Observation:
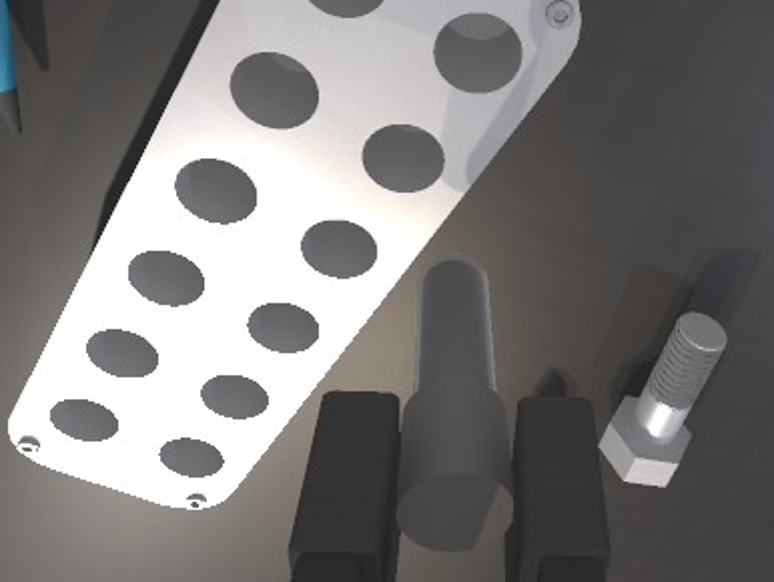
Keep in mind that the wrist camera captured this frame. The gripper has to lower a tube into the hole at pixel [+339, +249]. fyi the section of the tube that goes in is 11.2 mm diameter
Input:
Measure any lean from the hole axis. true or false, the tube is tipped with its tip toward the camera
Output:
false
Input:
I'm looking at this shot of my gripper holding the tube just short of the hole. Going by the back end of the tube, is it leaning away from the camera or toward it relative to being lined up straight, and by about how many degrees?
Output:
Toward the camera, 5°
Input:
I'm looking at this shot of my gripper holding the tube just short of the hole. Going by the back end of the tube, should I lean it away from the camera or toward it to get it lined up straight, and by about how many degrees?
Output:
Away from the camera, 5°
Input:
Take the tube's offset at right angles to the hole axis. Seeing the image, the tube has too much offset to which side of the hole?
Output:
The right
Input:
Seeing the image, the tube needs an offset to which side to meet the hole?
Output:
The left
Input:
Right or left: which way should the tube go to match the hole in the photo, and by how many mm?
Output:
Left, 19.1 mm
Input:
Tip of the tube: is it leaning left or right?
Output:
Left.
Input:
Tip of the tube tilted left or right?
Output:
Left
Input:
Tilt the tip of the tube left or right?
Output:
Right
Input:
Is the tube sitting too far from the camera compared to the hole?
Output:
No
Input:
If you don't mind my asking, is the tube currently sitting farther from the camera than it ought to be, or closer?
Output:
closer
